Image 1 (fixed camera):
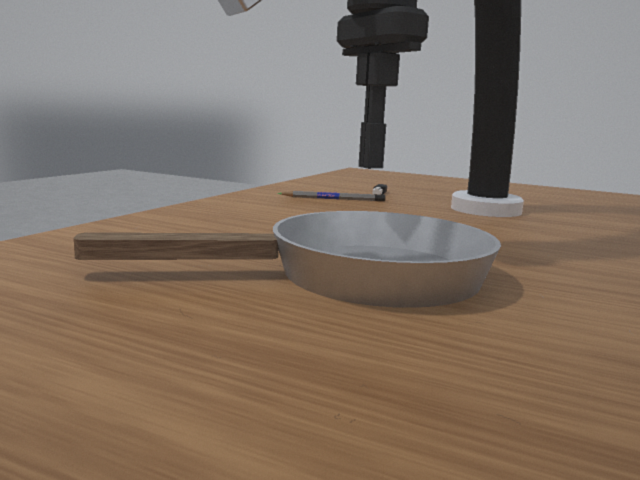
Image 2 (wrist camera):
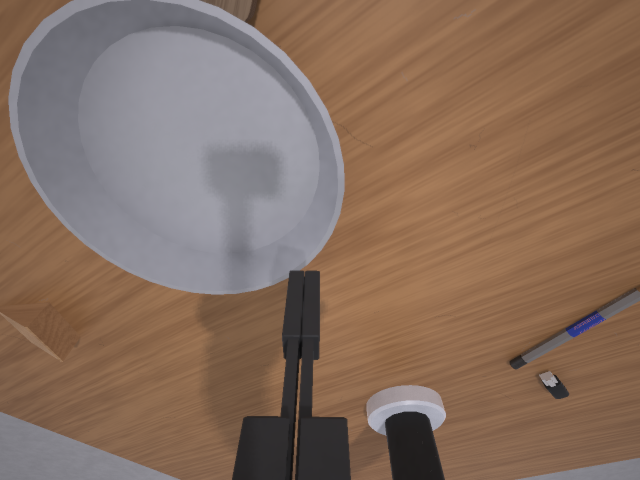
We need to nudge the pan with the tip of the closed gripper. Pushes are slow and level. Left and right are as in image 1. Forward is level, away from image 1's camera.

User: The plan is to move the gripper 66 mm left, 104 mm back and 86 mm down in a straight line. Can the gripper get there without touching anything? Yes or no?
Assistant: No
